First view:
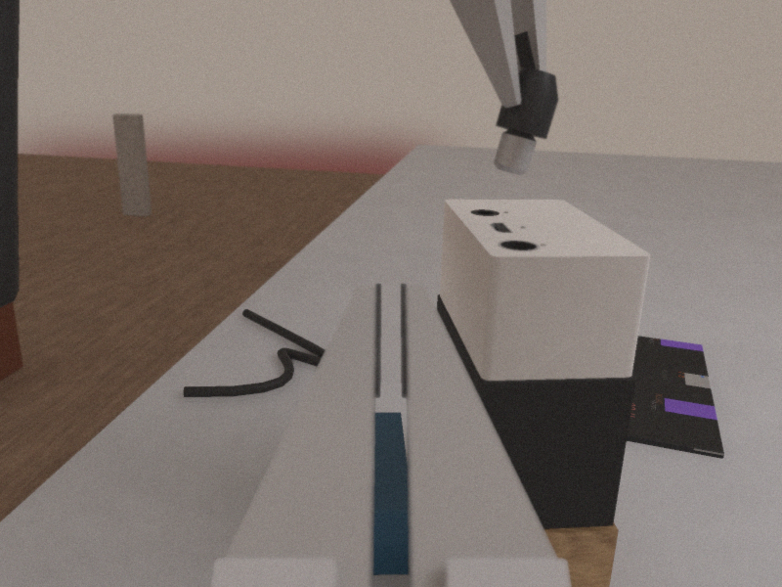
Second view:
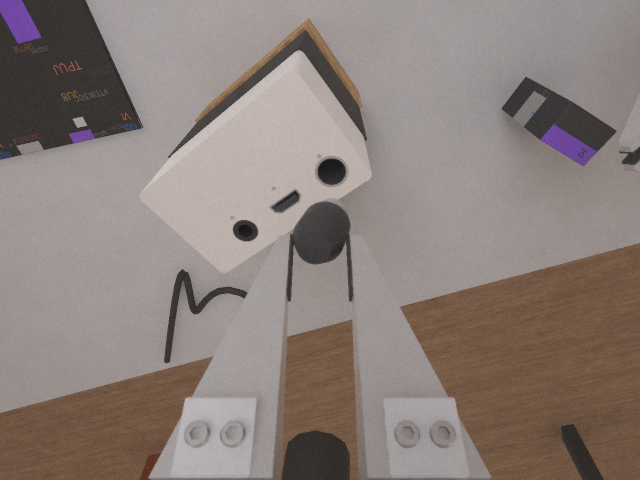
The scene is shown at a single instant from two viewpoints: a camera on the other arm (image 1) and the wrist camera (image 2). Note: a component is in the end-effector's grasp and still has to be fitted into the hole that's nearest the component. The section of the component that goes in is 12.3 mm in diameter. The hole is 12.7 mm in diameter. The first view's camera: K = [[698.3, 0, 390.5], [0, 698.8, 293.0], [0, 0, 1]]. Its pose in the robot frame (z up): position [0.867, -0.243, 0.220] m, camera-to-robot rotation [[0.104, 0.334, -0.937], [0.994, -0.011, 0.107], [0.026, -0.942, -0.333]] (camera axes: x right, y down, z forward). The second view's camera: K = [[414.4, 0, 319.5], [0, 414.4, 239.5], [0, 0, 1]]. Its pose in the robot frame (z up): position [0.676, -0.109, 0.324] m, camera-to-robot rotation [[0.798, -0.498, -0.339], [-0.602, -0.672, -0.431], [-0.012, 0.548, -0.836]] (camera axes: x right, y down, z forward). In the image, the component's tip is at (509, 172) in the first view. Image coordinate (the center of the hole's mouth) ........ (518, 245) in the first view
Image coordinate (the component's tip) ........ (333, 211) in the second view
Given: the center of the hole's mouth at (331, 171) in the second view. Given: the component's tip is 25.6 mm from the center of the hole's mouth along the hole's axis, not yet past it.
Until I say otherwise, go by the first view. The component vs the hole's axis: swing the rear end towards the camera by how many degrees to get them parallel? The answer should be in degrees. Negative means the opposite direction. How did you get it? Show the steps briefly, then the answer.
If it were straight, the component would be seen about 81° from end-on
It's seen about 89° from end-on
Its rear end leans 89 - 81 = 8° farther from the camera, so its leading end points closer to the camera
Answer: +8

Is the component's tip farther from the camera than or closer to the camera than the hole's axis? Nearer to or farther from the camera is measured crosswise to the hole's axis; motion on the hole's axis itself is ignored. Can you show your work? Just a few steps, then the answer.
The first view: leading end at (509, 172), hole at (518, 245)
The second view: leading end at (333, 211), hole at (331, 171)
Let g be the gap along the axis, d the offset away from the first view's camera, and s the offset to the right in the first view
s ≈ -5.4 mm
In the first view it looks 25.1 mm out along the axis: 0.97 g + 0.26 d = 25.1
In the second view it looks 0.3 mm across the axis (right is positive): -0.95 d - 0.31 s = 0.3
Solving: g = 25.5 mm, d = 1.4 mm
Answer: Farther

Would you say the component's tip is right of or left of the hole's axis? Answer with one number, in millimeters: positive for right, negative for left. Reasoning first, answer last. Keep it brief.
Leading end at (509, 172), hole at (518, 245)
Gap along the axis ≈ 25.6 mm
Pushed straight in, it lands at (503, 243)
Its miss has a component of 15.4 px left
Scale that way ≈ 2.83 px/mm
Offset = 15.4 / 2.83 = 5.4 mm
Answer: -5.4

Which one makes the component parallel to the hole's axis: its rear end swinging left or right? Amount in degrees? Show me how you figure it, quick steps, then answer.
Leading end at (509, 172)
30 mm back along its center line: (534, 85)
If it were straight, that would be at (516, 82)
The difference has a component of 18.6 px right
At about 3.02 px/mm, that's 18.6 / 3.02 = 6.2 mm
Its rear end leans asin(6.2 / 30) = 12° that way, so its leading end points left
Answer: Left, 12°
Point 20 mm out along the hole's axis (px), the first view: (523, 189)
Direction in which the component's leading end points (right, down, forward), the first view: [-0.25, 0.94, 0.22]
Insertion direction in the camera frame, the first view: [-0.03, 0.94, 0.33]
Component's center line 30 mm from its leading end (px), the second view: (316, 242)
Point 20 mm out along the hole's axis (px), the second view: (332, 192)
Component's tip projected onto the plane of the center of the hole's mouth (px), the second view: (332, 183)
